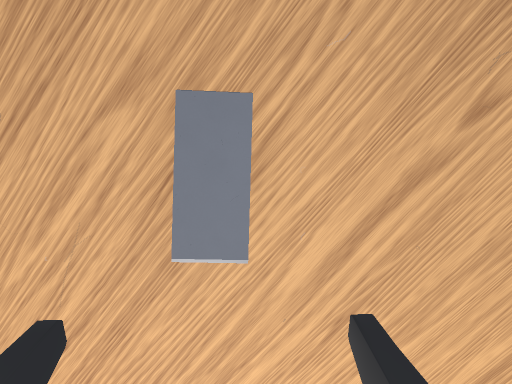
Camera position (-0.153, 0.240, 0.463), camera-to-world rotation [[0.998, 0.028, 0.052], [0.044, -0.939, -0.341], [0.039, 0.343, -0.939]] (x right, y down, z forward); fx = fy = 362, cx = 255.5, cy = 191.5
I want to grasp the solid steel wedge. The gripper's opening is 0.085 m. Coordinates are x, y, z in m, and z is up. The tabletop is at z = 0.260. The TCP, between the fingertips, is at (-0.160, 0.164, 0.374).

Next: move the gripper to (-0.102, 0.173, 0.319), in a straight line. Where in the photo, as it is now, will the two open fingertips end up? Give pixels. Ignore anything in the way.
(256, 228) and (445, 226)

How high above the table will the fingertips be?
0.059 m

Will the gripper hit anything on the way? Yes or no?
No

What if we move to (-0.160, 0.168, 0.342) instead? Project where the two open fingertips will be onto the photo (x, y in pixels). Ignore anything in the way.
(103, 261) and (326, 258)

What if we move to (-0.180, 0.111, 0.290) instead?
(109, 302) and (260, 300)

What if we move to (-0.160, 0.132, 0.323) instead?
(125, 310) and (309, 307)
